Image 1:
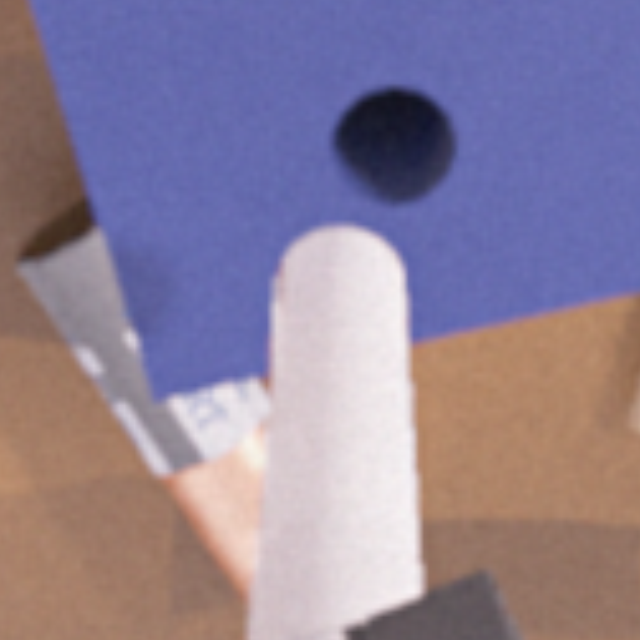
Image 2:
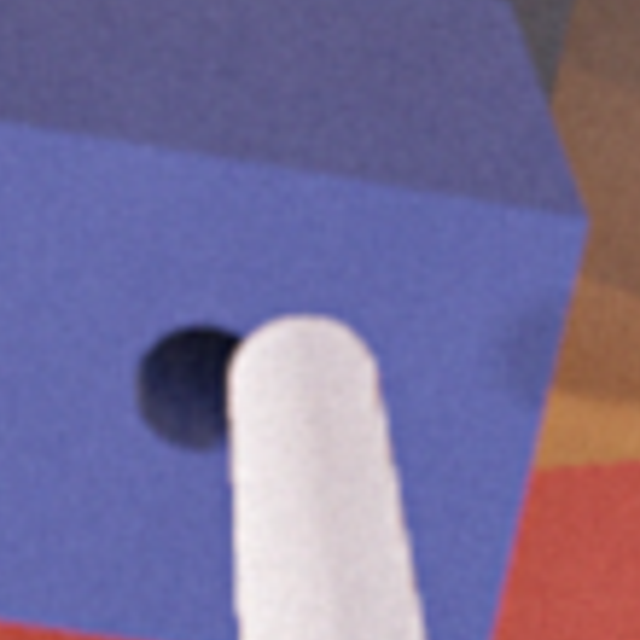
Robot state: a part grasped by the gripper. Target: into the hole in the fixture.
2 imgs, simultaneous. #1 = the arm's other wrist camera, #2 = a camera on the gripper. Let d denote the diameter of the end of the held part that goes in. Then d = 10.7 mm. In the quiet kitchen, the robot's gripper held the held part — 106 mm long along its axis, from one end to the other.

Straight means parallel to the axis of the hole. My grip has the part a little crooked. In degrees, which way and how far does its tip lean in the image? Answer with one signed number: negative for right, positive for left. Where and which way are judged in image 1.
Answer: -2°
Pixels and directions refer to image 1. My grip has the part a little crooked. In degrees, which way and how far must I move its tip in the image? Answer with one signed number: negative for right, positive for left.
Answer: 2°
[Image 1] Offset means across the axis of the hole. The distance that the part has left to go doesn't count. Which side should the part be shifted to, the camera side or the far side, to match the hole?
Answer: The camera side, 7.7 mm.
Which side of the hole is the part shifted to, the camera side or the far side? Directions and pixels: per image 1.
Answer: The far side, 7.7 mm.
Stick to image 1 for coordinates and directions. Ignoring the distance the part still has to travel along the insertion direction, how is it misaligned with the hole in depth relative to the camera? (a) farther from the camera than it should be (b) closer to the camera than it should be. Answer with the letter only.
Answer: a
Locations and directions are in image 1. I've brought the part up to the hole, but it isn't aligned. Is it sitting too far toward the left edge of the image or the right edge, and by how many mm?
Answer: The left edge, 5.8 mm
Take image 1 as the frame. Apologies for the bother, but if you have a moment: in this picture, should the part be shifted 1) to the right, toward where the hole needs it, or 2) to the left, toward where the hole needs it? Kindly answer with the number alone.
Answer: 1
